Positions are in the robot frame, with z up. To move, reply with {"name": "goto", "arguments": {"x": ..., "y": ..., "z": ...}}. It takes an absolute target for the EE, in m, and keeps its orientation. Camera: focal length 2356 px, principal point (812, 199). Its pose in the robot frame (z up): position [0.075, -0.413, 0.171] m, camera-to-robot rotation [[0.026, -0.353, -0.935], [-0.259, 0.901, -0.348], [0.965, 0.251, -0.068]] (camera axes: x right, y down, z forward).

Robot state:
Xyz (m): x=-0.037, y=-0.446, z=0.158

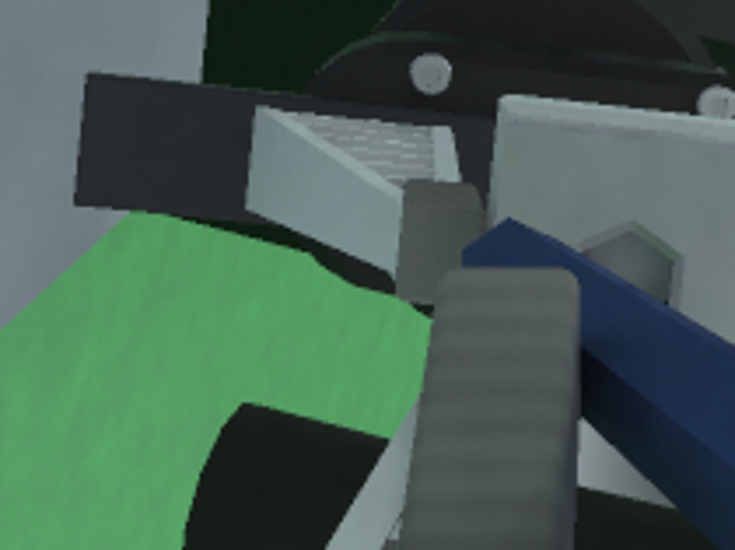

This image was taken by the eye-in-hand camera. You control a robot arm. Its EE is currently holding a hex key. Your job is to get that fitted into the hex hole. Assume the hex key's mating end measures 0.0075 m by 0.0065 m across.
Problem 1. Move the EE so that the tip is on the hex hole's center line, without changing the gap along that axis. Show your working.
Now at x=-0.037, y=-0.446, z=0.158
Move by x=-0.002, y=0.001, z=0.008
x: -0.037 - 0.002 = -0.039
y: -0.446 + 0.001 = -0.445
z: 0.158 + 0.008 = 0.166
=> {"name": "goto", "arguments": {"x": -0.039, "y": -0.445, "z": 0.166}}
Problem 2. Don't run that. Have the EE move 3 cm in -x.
{"name": "goto", "arguments": {"x": -0.067, "y": -0.446, "z": 0.158}}
